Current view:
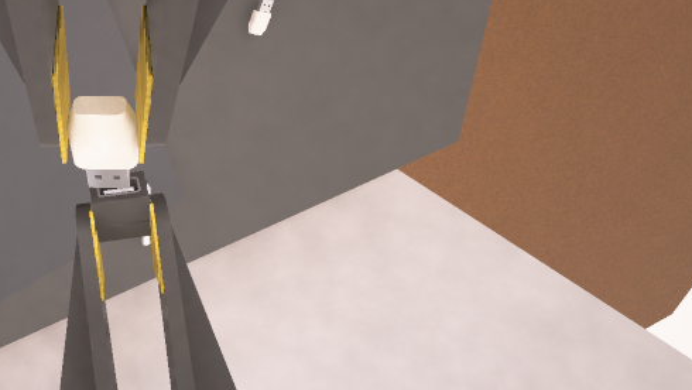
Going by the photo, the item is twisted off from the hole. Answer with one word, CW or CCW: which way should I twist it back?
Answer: CCW
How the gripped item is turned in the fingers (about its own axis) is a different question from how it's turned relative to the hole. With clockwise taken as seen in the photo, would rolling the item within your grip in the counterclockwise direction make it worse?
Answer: No
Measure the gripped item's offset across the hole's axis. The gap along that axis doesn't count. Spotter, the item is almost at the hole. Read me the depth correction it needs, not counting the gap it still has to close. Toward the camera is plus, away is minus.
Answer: -7.0 mm
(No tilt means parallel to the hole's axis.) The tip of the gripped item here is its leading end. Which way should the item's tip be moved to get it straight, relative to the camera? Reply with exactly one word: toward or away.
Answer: toward
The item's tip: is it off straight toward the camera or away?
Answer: Away, by 4°.
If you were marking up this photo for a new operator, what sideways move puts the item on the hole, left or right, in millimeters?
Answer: Right, 2.5 mm
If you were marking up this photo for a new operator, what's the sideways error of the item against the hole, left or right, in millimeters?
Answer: Left, 2.5 mm
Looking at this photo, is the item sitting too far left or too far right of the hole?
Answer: It's sitting too far left.
